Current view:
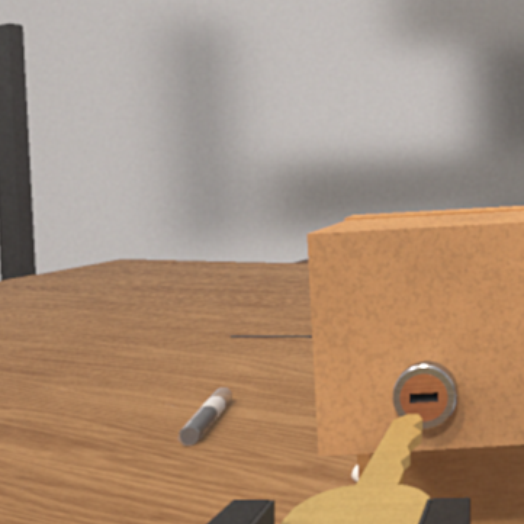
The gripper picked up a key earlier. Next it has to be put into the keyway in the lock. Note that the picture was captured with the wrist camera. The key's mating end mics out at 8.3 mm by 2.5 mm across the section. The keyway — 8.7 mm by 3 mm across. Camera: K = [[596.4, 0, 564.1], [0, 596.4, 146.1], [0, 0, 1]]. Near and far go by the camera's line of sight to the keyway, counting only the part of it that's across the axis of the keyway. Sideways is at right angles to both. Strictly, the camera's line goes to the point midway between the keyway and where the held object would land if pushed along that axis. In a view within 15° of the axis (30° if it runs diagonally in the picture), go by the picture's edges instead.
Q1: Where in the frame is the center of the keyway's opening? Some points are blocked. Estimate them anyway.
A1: (423, 397)
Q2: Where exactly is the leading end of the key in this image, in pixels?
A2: (413, 419)
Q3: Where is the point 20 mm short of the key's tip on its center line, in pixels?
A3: (392, 461)
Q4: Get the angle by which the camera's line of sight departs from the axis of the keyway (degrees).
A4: 25
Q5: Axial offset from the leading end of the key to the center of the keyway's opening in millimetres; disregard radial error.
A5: 30.0 mm
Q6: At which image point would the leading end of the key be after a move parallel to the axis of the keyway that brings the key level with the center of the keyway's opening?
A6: (438, 373)
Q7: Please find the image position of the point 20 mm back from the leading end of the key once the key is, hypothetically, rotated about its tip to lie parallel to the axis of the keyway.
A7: (390, 461)
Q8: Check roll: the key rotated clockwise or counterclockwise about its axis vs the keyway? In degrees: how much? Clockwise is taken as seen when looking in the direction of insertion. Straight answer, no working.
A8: 3° clockwise
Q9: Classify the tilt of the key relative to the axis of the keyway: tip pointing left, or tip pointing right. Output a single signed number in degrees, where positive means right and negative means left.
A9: -1
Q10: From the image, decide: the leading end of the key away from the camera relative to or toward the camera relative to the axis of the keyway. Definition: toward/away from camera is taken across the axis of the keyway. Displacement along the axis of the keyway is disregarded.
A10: toward
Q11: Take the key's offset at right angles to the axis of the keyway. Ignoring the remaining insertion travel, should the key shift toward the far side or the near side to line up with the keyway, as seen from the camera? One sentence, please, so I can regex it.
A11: It should shift toward the far side.
